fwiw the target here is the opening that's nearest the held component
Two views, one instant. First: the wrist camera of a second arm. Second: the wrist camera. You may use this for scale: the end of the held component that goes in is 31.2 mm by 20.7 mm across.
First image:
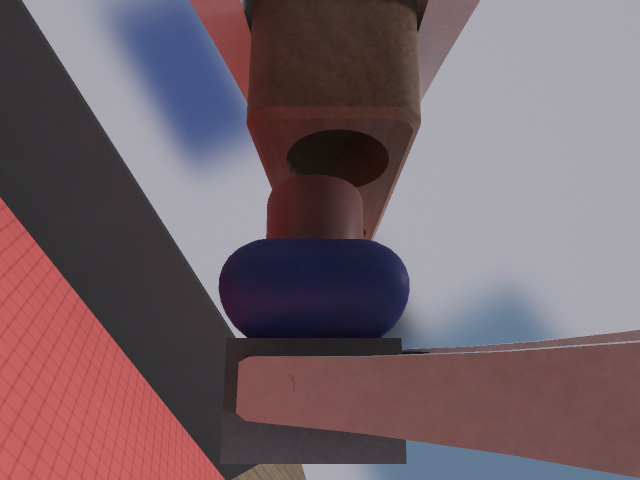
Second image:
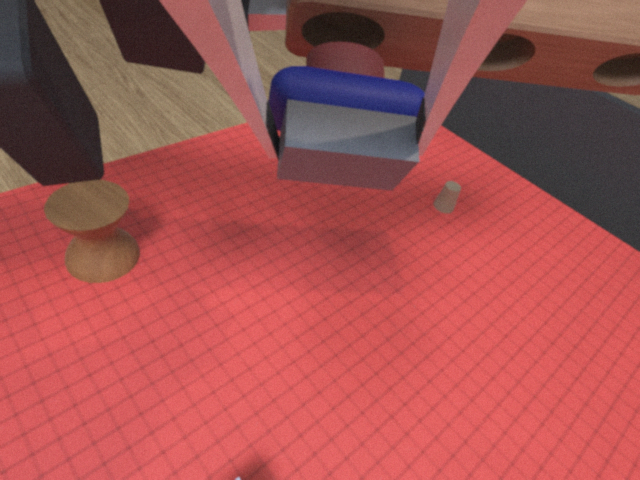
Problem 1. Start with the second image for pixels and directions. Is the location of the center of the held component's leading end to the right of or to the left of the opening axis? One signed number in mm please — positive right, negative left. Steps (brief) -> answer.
Tip at (345, 60), opening at (343, 34)
Gap along the axis ≈ 7.7 mm
Pushed straight in, it lands at (345, 43)
Its miss has a component of 1.9 px right
Scale that way ≈ 2.55 px/mm
Offset = 1.9 / 2.55 = 0.7 mm
Final answer: 0.7
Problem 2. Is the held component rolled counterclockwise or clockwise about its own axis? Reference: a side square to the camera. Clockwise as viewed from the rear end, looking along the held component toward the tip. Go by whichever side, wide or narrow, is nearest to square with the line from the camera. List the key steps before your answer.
Across its tip, its midline runs from (308, 54) to (380, 65)
Square to the camera, that would run from (308, 60) to (382, 59)
So it's rolled about 14° clockwise
Final answer: clockwise
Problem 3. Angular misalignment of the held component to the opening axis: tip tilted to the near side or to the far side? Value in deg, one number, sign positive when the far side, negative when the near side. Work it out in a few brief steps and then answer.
If it were straight, the held component would be seen about 52° from end-on
It's seen about 51° from end-on
Its rear end leans 52 - 51 = 1° to the near side, so its tip points to the far side
Final answer: 1
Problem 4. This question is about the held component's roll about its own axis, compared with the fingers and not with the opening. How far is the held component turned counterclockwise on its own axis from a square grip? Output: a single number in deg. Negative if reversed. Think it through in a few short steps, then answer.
Across its tip, its midline runs from (308, 54) to (380, 65)
Square in the fingers, that would run from (308, 60) to (382, 59)
So it's rolled about 15° clockwise
Final answer: -15
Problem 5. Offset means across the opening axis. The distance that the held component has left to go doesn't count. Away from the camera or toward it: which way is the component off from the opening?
away
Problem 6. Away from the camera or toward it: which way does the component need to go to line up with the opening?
toward
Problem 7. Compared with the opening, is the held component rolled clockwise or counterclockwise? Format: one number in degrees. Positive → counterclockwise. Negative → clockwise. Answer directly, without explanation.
-2
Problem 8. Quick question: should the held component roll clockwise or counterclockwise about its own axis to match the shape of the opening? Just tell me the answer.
counterclockwise
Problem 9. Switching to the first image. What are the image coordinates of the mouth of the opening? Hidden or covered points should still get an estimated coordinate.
(337, 164)
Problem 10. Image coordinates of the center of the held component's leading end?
(315, 200)
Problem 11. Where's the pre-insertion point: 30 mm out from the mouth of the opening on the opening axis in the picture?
(336, 301)
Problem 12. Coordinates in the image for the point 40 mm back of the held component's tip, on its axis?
(314, 392)
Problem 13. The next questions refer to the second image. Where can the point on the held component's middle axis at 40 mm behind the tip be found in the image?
(344, 152)
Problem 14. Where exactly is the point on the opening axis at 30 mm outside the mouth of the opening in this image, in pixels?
(343, 102)
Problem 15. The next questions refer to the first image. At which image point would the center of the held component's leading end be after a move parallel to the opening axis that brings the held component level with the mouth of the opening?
(315, 167)
